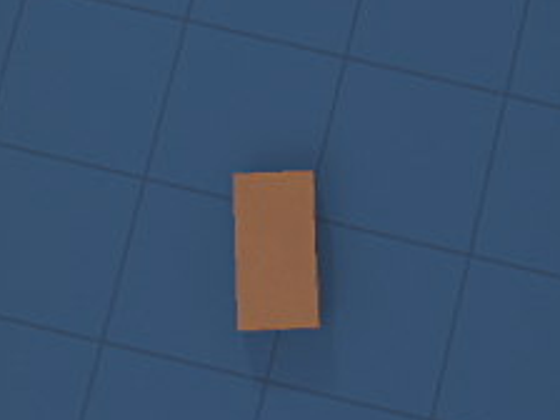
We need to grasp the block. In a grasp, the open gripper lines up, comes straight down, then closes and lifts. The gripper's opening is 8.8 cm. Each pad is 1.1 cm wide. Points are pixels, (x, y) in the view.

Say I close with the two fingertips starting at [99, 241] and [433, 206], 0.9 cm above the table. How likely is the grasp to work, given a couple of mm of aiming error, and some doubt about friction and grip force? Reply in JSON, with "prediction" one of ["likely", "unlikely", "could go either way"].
{"prediction": "could go either way"}
